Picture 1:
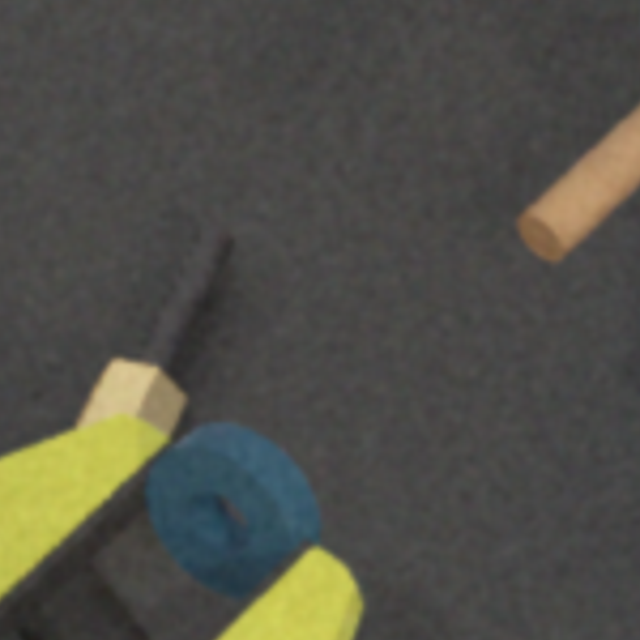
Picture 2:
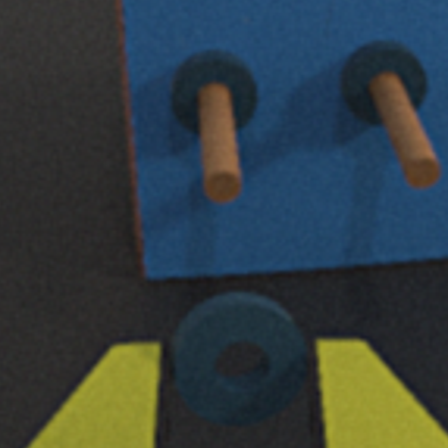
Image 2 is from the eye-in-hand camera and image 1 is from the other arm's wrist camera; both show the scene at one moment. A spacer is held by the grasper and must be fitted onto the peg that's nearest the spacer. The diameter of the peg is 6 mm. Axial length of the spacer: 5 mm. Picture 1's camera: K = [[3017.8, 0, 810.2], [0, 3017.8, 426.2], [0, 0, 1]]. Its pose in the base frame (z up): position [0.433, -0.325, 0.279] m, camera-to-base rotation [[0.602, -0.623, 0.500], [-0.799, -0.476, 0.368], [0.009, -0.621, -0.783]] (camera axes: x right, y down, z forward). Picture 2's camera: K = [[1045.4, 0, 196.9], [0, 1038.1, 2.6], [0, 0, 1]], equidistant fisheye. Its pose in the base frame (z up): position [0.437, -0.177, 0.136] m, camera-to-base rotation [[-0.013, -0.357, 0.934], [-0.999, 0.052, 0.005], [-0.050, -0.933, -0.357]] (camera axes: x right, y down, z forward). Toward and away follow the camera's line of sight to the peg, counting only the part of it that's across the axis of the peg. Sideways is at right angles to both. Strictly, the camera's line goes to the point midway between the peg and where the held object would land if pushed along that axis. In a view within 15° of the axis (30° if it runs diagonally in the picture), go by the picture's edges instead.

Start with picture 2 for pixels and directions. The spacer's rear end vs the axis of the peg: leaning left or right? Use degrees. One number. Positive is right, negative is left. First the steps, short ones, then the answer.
Leading end at (234, 352)
10 mm back along its center line: (249, 382)
If it were straight, that would be at (239, 404)
The difference has a component of 12.3 px right
At about 8.39 px/mm, that's 12.3 / 8.39 = 1.5 mm
Its rear end leans asin(1.5 / 10) = 9° that way, so its leading end points left
So: +9
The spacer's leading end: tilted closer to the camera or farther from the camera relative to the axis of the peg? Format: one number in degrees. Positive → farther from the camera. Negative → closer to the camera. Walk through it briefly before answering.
Leading end at (234, 352)
10 mm back along its center line: (249, 382)
If it were straight, that would be at (239, 404)
The difference has a component of 17.5 px closer to the camera
At about 5.99 px/mm, that's 17.5 / 5.99 = 2.9 mm
Its rear end leans asin(2.9 / 10) = 17° that way, so its leading end points farther from the camera
So: +17
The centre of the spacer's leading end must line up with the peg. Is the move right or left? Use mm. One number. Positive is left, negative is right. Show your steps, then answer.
Leading end at (234, 352), peg at (222, 187)
Gap along the axis ≈ 43.1 mm
Pushed straight on, it lands at (219, 182)
Its miss has a component of 2.9 px left
Scale that way ≈ 6.14 px/mm
Offset = 2.9 / 6.14 = 0.5 mm
So: -0.5
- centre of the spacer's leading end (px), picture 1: (249, 498)
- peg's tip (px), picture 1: (540, 238)
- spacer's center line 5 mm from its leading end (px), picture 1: (218, 524)
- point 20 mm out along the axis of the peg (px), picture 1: (413, 358)
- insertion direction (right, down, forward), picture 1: [0.59, -0.63, 0.51]
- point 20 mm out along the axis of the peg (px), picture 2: (229, 256)
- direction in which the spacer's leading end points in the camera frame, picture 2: [-0.15, -0.05, 0.99]
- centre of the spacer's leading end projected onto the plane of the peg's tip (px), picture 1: (536, 229)
